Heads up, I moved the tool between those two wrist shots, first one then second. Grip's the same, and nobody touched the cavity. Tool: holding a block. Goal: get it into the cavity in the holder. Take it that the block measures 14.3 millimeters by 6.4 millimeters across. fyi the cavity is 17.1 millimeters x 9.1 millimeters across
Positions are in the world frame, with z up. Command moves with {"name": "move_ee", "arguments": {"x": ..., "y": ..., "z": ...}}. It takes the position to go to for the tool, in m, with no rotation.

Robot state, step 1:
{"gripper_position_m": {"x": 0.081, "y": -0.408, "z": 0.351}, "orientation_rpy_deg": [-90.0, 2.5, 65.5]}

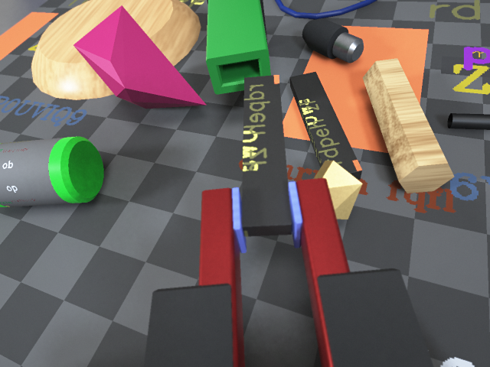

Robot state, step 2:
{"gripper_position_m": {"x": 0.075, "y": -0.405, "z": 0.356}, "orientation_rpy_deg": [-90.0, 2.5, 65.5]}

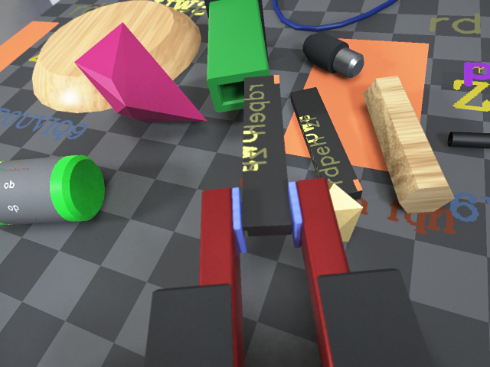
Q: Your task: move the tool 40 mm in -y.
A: {"name": "move_ee", "arguments": {"x": 0.075, "y": -0.445, "z": 0.356}}

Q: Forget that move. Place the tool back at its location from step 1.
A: {"name": "move_ee", "arguments": {"x": 0.081, "y": -0.408, "z": 0.351}}
